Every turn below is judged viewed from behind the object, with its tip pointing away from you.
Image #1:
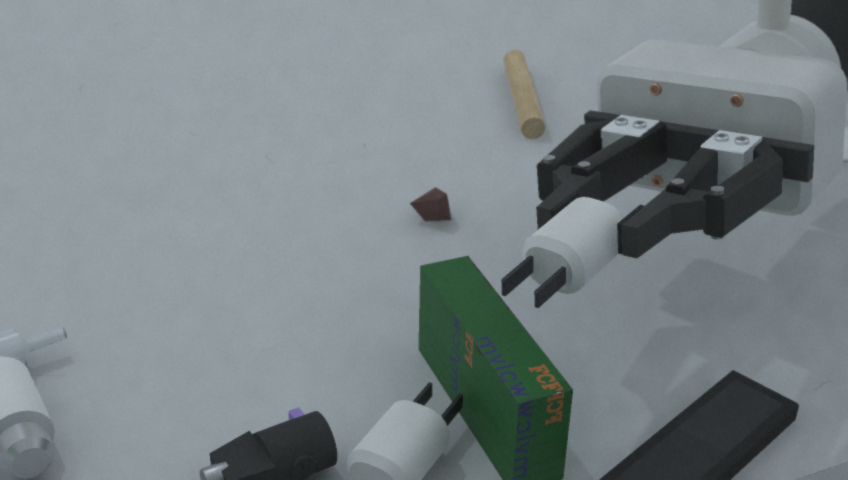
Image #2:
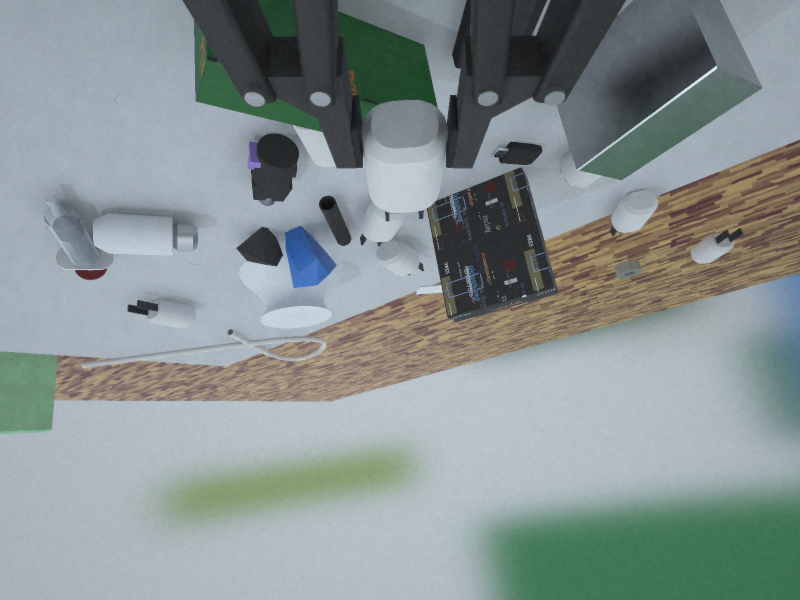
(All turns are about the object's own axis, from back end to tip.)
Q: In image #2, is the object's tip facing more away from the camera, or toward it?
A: Away
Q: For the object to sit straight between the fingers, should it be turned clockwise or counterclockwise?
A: Clockwise
